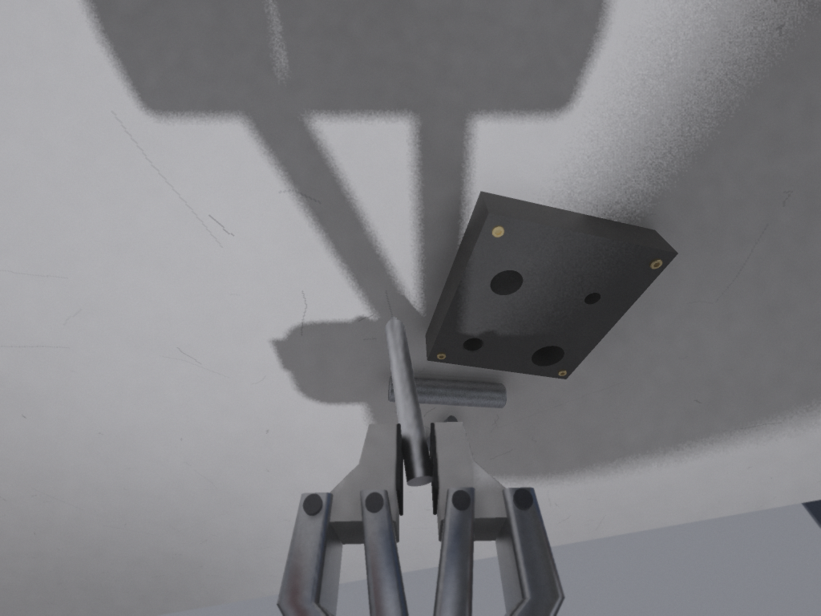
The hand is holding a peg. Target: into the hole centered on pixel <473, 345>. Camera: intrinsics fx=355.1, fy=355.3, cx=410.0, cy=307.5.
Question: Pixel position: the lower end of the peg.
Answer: [393, 318]
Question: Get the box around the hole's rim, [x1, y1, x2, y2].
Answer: [463, 338, 483, 351]
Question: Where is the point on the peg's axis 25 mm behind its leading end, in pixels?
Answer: [401, 369]
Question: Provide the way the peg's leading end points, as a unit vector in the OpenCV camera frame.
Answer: [-0.16, -0.71, 0.69]
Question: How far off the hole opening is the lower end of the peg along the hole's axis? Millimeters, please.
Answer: 2.6 mm
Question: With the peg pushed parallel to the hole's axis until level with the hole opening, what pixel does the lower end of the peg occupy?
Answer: [393, 314]
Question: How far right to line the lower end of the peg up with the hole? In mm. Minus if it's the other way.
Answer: 33.3
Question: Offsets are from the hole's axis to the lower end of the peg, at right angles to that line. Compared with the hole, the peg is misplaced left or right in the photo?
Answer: Left
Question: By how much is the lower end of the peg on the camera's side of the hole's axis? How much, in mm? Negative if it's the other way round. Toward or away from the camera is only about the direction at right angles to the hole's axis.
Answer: 24.0
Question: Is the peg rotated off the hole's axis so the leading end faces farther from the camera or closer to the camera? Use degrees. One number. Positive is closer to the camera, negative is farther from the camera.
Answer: 4
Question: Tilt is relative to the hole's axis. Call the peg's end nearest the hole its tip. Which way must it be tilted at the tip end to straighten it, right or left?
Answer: right
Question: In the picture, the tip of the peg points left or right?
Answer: left
